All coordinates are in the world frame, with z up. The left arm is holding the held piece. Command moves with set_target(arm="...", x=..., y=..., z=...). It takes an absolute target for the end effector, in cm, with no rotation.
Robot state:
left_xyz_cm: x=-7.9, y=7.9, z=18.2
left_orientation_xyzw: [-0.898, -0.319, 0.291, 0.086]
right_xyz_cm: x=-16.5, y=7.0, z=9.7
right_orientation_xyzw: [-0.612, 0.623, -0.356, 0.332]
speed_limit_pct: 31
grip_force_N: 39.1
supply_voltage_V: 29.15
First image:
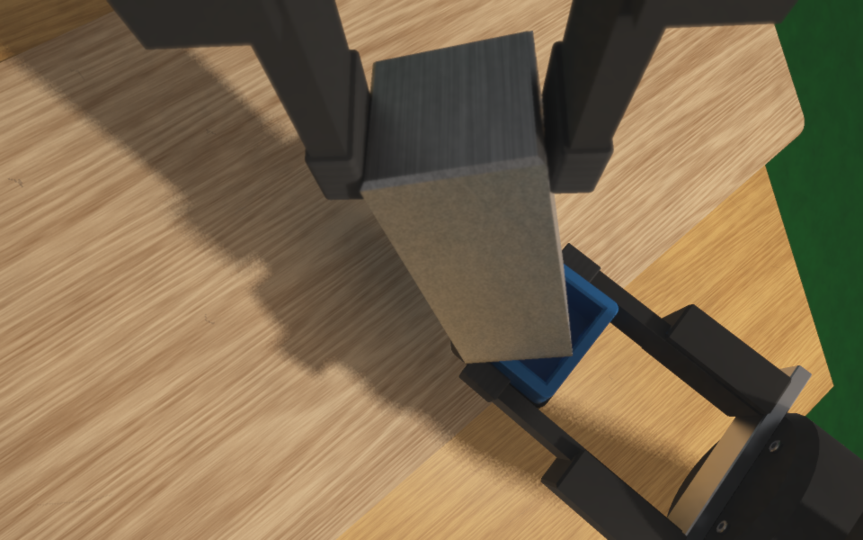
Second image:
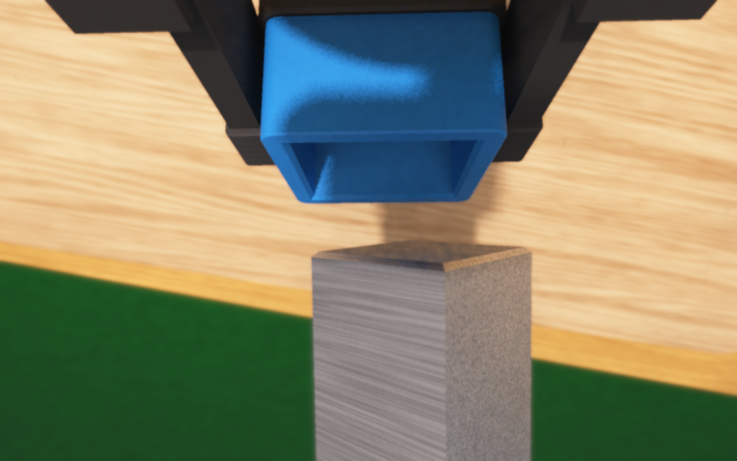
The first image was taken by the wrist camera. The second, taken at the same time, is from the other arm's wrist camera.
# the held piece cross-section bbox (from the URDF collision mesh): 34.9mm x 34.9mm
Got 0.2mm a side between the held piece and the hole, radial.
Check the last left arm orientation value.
[-0.898, -0.319, 0.291, 0.086]
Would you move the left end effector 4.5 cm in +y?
set_target(arm="left", x=-7.9, y=12.4, z=18.2)
